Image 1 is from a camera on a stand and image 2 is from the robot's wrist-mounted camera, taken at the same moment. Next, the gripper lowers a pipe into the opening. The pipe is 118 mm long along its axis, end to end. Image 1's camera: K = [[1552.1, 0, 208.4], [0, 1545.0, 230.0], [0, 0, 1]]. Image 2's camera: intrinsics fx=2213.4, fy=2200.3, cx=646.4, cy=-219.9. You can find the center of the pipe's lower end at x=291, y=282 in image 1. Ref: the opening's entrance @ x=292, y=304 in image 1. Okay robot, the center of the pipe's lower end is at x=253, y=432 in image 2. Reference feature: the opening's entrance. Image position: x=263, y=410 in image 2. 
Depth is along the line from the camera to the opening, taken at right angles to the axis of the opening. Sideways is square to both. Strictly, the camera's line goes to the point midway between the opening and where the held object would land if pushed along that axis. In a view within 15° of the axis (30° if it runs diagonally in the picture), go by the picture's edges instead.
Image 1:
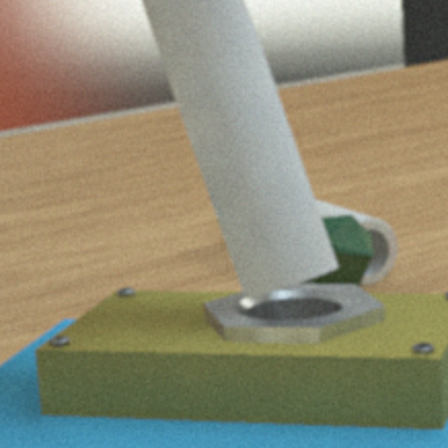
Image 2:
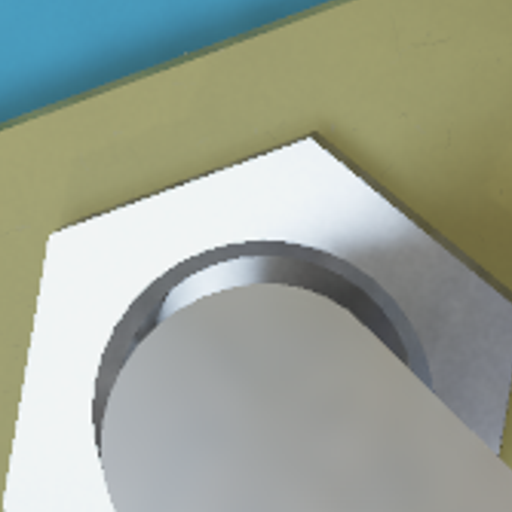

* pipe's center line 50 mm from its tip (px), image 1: x=235, y=122
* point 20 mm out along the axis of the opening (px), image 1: x=288, y=238
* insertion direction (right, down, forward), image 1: [0.07, 0.97, 0.21]
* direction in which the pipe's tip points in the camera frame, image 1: [0.33, 0.94, 0.00]
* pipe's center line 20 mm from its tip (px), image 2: x=294, y=493
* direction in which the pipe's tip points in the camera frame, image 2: [-0.35, 0.01, 0.94]
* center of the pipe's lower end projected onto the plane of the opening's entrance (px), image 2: x=263, y=414
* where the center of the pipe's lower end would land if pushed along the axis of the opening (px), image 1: x=293, y=304

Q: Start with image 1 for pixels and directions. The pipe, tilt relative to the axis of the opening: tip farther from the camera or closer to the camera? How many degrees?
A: closer, 12°

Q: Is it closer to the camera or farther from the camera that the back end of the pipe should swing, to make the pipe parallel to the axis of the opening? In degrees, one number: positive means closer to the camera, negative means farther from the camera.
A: 12

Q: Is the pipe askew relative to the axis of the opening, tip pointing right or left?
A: right

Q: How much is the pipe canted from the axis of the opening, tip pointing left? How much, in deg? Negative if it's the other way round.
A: -16

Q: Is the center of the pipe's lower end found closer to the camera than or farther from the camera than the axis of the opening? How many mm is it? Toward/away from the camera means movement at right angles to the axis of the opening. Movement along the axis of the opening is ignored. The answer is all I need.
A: 0 mm
